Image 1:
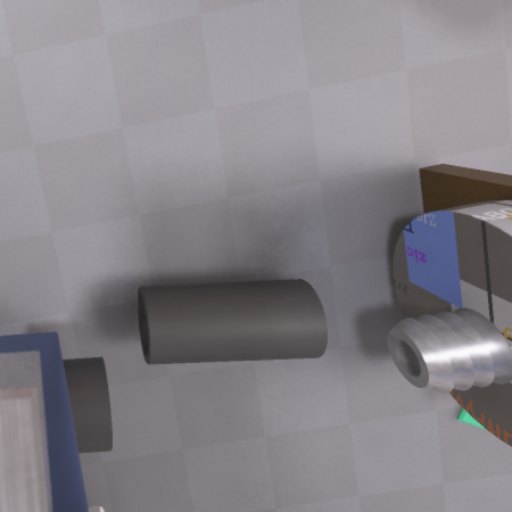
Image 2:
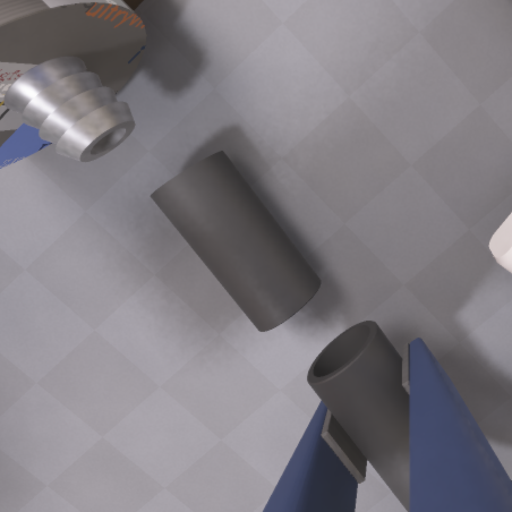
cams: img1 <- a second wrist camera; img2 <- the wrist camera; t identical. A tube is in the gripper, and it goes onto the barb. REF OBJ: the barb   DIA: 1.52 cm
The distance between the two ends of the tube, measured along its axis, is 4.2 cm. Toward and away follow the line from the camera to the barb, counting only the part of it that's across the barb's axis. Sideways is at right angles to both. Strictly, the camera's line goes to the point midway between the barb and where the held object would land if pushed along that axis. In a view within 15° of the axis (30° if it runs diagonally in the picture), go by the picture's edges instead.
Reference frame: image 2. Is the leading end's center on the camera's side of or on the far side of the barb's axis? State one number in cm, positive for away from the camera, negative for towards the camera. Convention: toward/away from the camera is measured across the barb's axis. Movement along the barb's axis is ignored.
+0.3
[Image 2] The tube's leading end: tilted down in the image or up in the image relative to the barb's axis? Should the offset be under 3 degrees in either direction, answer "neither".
Up
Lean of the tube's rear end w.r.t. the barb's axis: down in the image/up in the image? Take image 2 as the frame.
Down
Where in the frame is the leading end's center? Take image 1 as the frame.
(107, 401)
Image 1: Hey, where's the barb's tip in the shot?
(406, 357)
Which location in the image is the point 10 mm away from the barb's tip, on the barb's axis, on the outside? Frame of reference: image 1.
(359, 366)
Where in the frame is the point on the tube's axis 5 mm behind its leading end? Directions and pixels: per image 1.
(85, 403)
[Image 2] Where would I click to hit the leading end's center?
(341, 349)
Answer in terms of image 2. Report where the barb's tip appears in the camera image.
(108, 141)
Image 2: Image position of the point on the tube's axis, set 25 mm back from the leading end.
(403, 431)
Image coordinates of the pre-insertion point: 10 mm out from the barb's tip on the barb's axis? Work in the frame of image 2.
(147, 177)
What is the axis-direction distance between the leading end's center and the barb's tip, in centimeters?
6.5 cm
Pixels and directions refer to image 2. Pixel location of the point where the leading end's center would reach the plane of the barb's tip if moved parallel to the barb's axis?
(117, 140)
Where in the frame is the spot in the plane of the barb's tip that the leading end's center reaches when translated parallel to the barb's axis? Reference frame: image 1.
(396, 349)
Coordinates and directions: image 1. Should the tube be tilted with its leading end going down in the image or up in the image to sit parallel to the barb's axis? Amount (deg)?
Up, 5 degrees
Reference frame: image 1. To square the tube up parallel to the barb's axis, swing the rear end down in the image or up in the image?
Down
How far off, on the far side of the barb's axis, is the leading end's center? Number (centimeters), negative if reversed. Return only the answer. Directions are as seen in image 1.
+0.2
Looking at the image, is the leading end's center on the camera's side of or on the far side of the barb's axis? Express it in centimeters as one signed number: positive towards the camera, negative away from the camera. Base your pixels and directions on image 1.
-0.2
